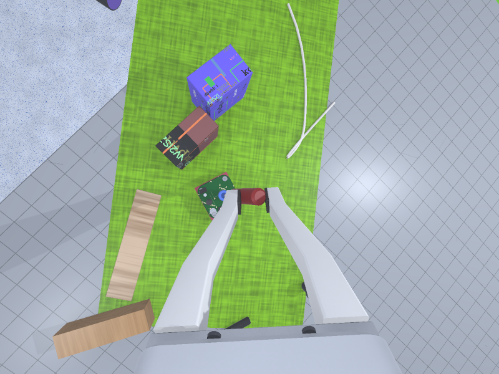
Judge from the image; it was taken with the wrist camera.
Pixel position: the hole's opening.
[224, 195]

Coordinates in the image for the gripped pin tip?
[224, 195]

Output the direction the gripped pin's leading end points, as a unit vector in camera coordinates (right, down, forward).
[-0.48, 0.02, 0.87]

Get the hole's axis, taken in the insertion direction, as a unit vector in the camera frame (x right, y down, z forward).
[-0.16, 0.00, 0.99]

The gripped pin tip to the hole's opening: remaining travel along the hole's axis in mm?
Unclear when looking along the axis: roughly 5 to 31 mm. A look from the side would settle it.

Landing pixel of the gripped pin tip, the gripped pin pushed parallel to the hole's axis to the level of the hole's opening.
[224, 195]

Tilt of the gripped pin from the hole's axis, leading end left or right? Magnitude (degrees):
Left, 19.7°

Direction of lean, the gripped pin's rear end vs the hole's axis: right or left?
Right
